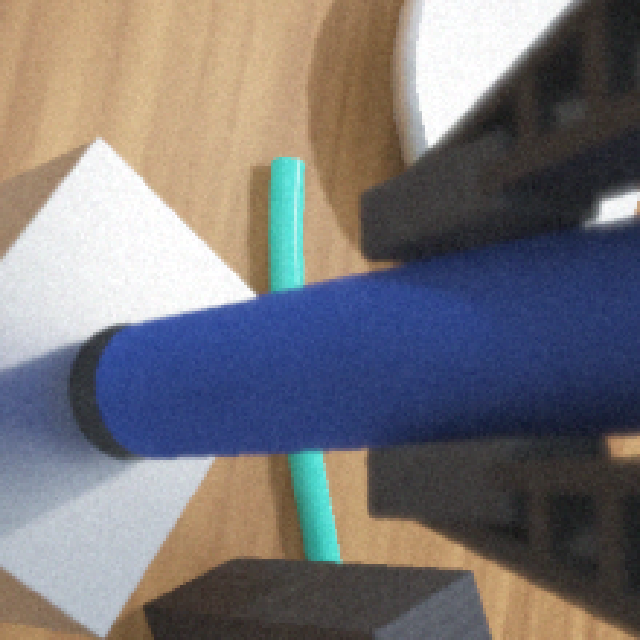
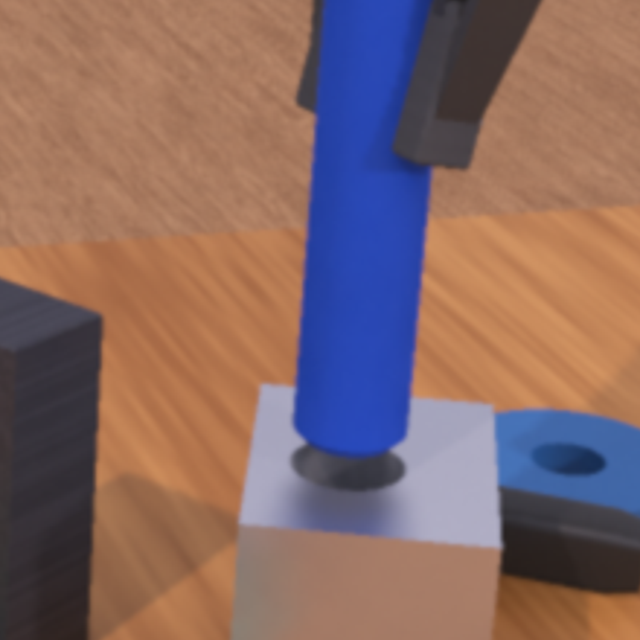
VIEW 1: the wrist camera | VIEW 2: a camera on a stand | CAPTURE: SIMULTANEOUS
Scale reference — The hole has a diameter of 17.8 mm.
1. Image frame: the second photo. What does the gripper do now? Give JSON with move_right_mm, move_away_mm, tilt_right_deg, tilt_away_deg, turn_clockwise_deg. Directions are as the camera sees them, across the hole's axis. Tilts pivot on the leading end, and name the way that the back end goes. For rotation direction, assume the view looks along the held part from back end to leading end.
{"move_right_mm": 0.1, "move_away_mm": 0.0, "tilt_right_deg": 0, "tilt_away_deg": 0, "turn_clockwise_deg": 0}
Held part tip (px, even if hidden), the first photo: (151, 390)
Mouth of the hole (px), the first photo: (132, 391)
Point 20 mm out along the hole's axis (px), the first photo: (222, 379)
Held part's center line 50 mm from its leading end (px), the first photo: (431, 353)
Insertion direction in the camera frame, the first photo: [-0.68, 0.04, 0.73]
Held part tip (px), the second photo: (349, 438)
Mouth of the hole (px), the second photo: (347, 464)
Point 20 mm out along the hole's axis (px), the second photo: (358, 343)
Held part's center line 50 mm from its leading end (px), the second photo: (375, 122)
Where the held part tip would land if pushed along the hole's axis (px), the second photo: (346, 464)
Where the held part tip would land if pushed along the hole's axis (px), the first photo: (133, 392)
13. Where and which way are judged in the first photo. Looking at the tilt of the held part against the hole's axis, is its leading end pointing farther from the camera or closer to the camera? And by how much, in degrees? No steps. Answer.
0°
